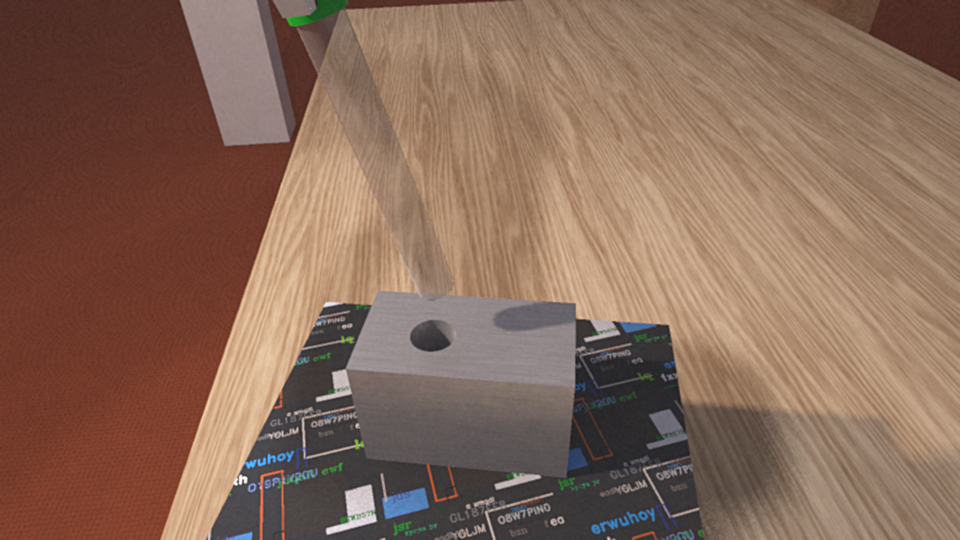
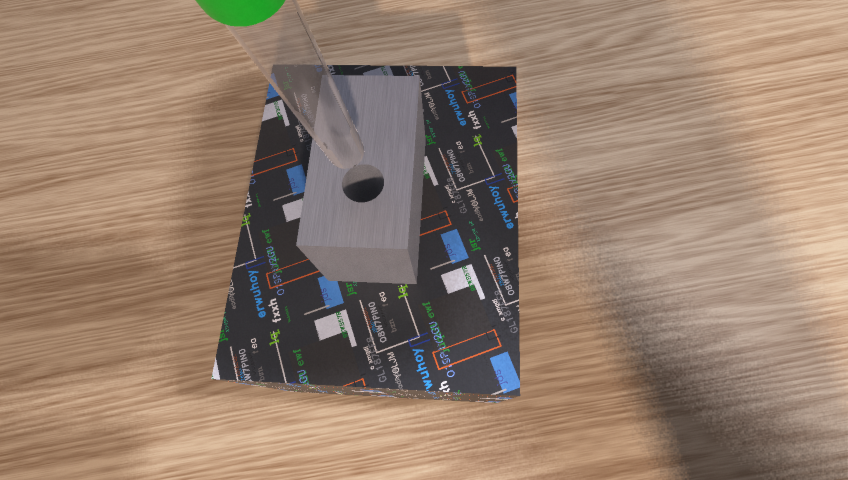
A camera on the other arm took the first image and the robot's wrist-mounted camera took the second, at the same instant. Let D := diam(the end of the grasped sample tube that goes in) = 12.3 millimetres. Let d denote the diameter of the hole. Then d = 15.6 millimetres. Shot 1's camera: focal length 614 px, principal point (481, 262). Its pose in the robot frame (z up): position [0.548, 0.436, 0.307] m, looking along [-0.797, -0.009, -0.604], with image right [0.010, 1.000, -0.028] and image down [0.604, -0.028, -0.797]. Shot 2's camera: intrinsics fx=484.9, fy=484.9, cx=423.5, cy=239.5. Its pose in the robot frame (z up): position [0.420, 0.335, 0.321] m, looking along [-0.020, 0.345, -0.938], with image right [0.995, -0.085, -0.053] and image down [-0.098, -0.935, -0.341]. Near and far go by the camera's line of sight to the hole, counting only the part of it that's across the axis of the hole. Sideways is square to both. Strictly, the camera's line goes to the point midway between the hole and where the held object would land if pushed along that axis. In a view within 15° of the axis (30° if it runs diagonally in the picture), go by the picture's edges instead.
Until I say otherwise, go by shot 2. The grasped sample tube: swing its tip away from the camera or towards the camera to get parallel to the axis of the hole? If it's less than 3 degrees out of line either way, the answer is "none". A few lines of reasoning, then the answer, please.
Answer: Tip at (346, 151)
50 mm back along its center line: (308, 89)
If it were straight, that would be at (303, 42)
The difference has a component of 40.9 px towards the camera
At about 3.43 px/mm, that's 40.9 / 3.43 = 11.9 mm
Its back end leans asin(11.9 / 50) = 14° that way, so its tip points away from the camera
Answer: towards
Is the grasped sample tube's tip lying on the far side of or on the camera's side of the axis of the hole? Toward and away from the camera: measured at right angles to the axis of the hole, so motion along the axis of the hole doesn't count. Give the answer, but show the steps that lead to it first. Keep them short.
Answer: Shot 2: tip at (346, 151), hole at (363, 183)
Shot 1: tip at (437, 288), hole at (432, 335)
Let g be the gap along the axis, d the offset away from shot 2's camera, and s the offset to the right in shot 2
s ≈ -1.5 mm
In shot 2 it looks 11.7 mm out along the axis: 0.48 g + 0.88 d + 0.01 s = 11.7
In shot 1 it looks 14.8 mm out along the axis: 0.72 g + 0.11 d - 0.68 s = 14.8
Solving: g = 18.7 mm, d = 3.1 mm
Answer: far side
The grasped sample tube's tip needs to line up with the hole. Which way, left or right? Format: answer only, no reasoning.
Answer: right
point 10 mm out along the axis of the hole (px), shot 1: (430, 313)
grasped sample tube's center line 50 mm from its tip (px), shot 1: (380, 155)
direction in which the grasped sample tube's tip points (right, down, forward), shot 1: [0.27, 0.76, 0.60]
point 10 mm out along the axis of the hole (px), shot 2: (358, 170)
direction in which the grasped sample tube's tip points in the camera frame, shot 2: [0.01, 0.11, 0.99]
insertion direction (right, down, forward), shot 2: [0.05, 0.34, 0.94]
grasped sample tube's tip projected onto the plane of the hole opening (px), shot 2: (356, 177)
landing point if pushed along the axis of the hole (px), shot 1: (441, 330)
